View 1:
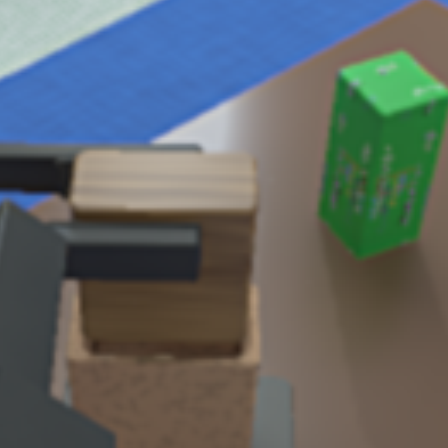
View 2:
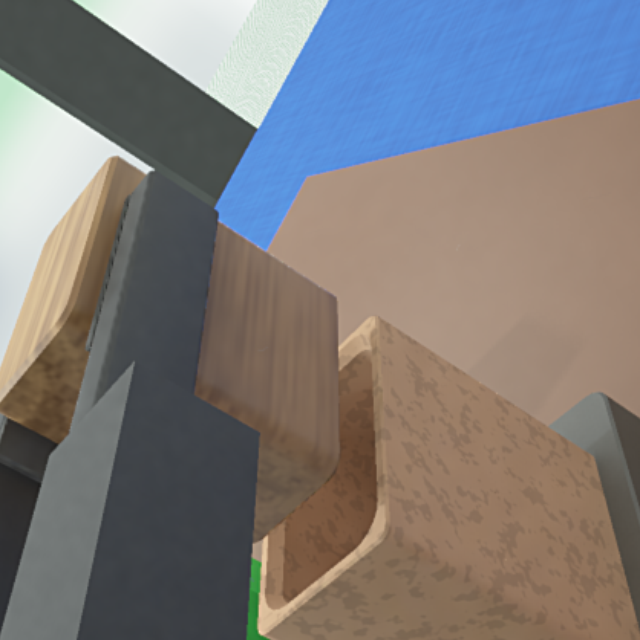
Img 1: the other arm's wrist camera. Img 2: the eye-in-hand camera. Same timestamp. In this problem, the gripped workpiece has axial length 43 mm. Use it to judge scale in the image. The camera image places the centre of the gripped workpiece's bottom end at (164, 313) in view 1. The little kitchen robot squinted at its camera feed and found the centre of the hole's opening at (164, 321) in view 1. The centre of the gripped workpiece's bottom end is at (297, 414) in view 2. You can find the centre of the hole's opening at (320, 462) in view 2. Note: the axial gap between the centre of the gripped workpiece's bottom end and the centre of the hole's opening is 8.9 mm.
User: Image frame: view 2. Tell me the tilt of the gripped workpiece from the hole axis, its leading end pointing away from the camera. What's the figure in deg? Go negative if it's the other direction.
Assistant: 0
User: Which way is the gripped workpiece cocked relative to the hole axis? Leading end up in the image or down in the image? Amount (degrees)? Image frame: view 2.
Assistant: 0°
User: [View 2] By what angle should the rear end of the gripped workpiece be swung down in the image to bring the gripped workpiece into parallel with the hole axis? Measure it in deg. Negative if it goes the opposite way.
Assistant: 0
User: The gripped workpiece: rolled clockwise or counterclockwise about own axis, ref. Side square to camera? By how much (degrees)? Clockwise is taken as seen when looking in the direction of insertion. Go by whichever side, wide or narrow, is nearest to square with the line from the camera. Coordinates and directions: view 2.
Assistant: Clockwise, 36°
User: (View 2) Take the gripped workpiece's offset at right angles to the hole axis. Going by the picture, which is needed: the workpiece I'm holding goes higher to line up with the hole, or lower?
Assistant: lower
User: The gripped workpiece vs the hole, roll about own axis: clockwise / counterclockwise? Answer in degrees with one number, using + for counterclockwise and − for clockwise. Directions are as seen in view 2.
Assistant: 0
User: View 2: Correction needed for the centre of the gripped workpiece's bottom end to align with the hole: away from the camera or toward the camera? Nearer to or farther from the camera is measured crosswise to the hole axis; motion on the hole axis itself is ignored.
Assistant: Away
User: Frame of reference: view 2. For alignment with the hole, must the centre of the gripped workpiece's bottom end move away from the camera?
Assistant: Yes
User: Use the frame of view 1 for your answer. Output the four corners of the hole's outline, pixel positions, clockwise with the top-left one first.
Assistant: (88, 289), (244, 293), (245, 355), (80, 350)
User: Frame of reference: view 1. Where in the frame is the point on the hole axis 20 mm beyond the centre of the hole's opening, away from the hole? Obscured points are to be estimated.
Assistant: (164, 265)
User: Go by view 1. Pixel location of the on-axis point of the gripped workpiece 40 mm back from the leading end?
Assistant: (164, 188)
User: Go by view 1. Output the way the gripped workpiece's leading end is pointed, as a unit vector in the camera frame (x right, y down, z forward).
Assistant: [0.03, 0.66, 0.75]
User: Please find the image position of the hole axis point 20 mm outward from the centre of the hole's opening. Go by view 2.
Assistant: (216, 403)
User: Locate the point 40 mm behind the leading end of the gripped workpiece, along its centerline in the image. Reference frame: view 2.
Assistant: (70, 280)
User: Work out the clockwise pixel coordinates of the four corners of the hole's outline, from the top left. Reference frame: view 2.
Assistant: (281, 413), (362, 335), (369, 527), (271, 607)
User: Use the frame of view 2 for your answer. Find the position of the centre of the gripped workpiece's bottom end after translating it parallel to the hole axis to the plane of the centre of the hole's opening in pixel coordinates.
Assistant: (343, 440)
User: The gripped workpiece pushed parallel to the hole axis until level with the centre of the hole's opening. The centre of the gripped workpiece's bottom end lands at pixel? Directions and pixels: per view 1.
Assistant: (164, 337)
